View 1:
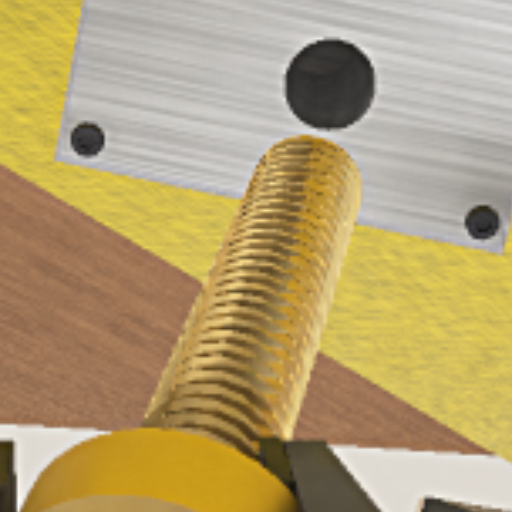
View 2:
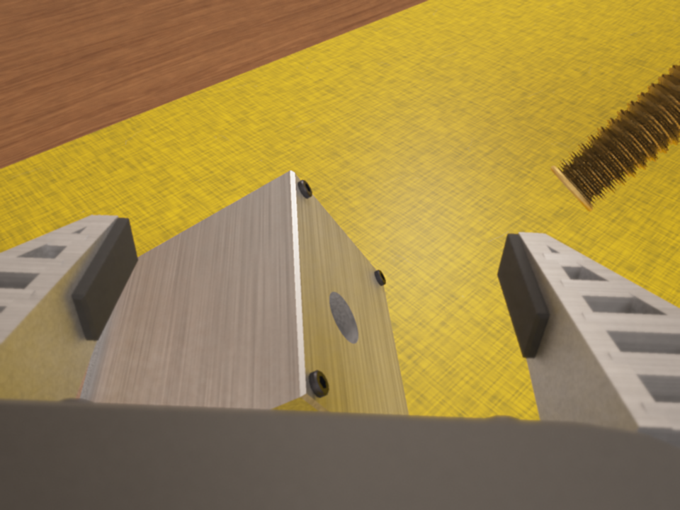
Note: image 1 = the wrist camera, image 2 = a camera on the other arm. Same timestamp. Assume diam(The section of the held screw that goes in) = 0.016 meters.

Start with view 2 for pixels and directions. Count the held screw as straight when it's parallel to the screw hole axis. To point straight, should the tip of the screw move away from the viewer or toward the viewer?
toward
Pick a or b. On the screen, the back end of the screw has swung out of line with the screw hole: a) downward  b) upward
b
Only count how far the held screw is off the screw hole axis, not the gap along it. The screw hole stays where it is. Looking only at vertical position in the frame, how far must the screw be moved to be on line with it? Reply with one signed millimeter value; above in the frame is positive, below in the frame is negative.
-5.6 mm
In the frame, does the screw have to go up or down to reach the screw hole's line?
It has to go down in the frame.
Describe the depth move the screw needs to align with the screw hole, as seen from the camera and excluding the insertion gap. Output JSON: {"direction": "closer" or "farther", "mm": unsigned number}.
{"direction": "closer", "mm": 1.5}
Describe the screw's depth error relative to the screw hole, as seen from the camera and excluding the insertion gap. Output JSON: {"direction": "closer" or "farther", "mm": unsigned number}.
{"direction": "farther", "mm": 1.5}
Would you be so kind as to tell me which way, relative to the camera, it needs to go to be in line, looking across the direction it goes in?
Toward the camera
